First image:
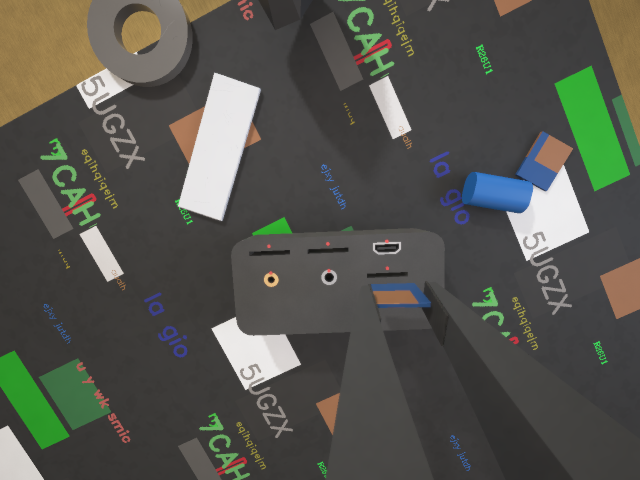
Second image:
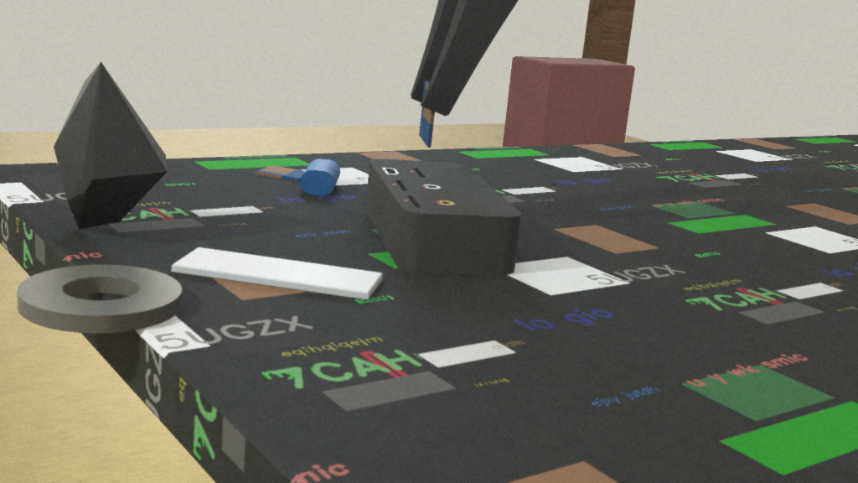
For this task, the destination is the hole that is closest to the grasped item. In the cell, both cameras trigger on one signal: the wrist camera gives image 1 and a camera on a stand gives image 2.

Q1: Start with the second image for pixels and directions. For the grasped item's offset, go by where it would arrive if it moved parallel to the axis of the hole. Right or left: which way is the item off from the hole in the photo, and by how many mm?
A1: Right, 1.5 mm
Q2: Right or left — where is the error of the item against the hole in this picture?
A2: Right
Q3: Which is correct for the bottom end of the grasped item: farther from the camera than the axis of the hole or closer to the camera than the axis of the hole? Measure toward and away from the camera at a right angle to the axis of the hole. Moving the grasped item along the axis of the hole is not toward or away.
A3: closer
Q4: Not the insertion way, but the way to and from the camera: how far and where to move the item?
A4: 1.6 mm farther from the camera
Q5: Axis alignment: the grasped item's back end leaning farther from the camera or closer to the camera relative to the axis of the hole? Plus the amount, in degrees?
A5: closer, 5°
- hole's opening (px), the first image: [387, 275]
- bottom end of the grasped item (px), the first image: [391, 285]
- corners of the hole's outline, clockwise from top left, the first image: [366, 273], [407, 271], [407, 276], [367, 278]
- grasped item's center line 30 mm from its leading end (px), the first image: [401, 304]
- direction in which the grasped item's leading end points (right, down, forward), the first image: [0.10, -0.12, 0.99]
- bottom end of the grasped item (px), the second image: [424, 141]
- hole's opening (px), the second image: [419, 172]
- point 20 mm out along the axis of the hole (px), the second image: [422, 137]
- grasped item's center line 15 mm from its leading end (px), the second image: [427, 115]
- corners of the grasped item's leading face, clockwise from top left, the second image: [418, 135], [422, 135], [431, 147], [427, 147]
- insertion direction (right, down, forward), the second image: [-0.09, 0.96, 0.27]
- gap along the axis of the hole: 18.4 mm
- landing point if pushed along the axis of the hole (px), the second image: [421, 173]
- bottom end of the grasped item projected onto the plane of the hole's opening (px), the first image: [384, 277]
